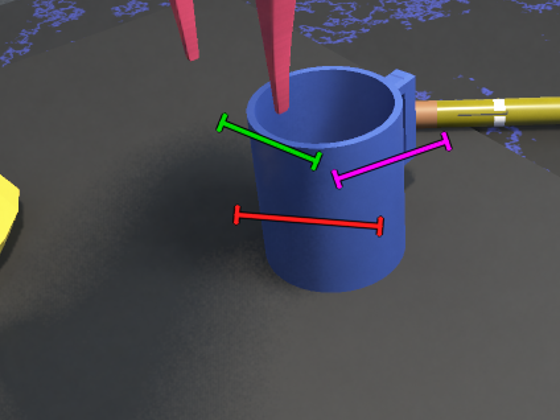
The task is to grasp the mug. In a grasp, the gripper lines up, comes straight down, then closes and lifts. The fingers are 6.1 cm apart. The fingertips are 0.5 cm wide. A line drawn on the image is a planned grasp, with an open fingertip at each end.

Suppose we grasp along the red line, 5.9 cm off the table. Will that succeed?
No.
